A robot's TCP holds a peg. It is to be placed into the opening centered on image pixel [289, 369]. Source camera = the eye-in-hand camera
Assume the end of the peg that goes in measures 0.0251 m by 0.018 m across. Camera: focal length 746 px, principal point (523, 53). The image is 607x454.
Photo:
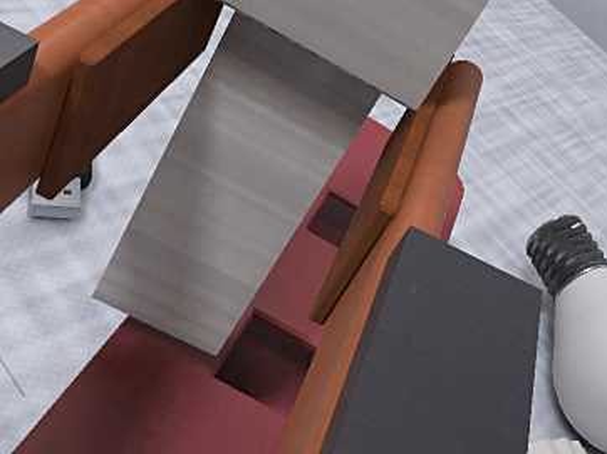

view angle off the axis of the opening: 40°
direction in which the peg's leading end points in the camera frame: [-0.54, 0.75, 0.38]
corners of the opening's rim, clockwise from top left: (255, 310), (354, 365), (325, 434), (214, 374)
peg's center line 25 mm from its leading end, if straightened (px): (223, 212)
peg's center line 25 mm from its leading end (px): (223, 212)
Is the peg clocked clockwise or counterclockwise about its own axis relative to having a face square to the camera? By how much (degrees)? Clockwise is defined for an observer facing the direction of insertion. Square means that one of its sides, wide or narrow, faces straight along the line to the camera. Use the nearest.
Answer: 4° clockwise
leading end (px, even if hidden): (175, 297)
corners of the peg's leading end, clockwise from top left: (142, 245), (243, 295), (210, 352), (99, 299)
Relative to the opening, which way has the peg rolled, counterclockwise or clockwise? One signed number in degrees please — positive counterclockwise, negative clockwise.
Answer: 4
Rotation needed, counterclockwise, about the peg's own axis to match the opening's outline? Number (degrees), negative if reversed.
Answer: -4
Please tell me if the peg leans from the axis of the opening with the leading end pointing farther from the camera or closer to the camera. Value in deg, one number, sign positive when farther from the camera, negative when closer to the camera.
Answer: 0
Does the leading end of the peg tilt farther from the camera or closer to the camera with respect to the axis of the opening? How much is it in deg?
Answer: 0°
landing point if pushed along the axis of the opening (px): (159, 324)
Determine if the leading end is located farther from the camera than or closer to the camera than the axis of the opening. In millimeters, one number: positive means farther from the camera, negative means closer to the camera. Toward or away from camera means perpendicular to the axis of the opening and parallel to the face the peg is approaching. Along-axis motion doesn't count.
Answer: -5.2
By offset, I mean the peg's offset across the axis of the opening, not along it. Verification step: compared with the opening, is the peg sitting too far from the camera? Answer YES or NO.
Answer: NO
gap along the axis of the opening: 8.9 mm
